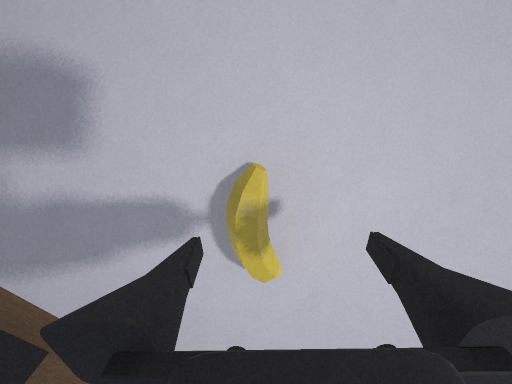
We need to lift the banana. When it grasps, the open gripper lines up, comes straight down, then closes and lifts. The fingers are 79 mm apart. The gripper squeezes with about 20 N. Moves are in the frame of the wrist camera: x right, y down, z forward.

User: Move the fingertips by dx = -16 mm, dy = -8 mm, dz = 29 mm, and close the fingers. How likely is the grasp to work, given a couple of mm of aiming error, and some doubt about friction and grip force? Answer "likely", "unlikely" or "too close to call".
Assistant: too close to call
